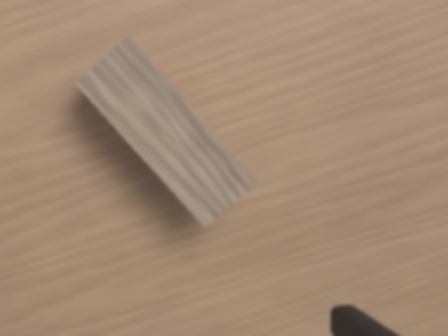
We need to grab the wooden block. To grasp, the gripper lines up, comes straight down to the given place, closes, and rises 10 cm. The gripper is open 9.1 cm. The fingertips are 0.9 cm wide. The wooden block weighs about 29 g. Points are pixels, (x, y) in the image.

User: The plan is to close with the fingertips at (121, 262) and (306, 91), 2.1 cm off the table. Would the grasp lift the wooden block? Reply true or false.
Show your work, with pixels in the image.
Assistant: Way in: clear.
The fingers overlap it by 0.8 cm from their tips.
Width at the pads: 2.3 cm
Once gripped, the pads press on it head-on.
Weight: about 29 g
Center of mass: (165, 128), 2.4 cm horizontally from the middle of where it's gripped
The pads can hold that.
Answer: true
